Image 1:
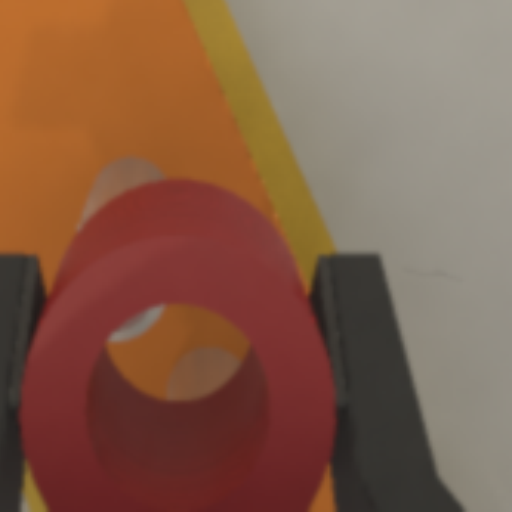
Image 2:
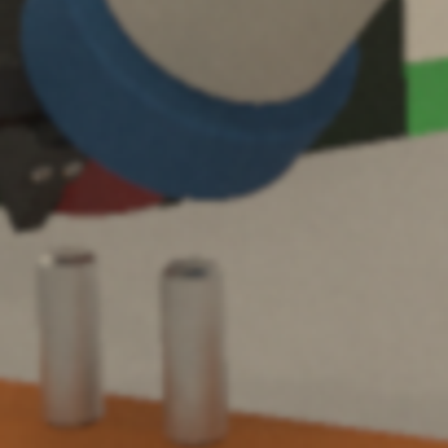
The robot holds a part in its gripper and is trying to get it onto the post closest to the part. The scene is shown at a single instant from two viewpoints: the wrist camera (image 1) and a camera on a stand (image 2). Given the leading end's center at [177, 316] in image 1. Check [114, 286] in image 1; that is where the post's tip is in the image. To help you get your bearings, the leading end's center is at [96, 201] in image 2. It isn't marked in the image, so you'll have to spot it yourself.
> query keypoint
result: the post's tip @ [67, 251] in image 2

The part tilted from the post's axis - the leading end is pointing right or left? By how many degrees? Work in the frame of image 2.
left, 1.0°
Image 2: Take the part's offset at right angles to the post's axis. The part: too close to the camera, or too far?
Too far
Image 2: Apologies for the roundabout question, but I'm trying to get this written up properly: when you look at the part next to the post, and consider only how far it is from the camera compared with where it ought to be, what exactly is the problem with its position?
It's too far from the camera
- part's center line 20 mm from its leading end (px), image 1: [178, 403]
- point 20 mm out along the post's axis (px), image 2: [64, 171]
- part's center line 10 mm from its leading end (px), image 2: [95, 162]
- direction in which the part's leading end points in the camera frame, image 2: [0.01, 1.00, 0.06]
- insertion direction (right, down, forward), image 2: [0.03, 1.00, 0.03]
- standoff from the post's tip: 1.1 cm
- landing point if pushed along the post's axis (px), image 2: [97, 245]
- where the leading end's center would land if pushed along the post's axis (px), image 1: [177, 282]
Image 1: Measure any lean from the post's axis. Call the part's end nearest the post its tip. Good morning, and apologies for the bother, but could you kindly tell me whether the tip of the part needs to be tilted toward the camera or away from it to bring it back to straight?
Away
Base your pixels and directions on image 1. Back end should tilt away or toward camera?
toward
